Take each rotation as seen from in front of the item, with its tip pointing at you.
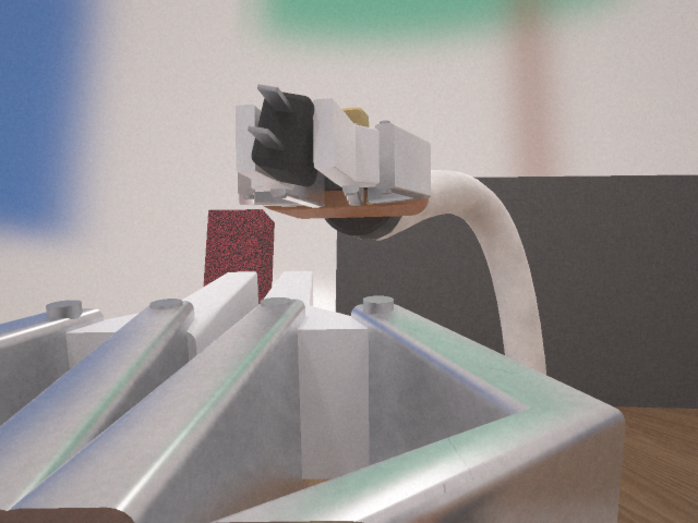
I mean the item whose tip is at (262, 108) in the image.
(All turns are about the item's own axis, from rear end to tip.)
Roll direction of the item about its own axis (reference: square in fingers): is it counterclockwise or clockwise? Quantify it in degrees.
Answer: clockwise, 13°
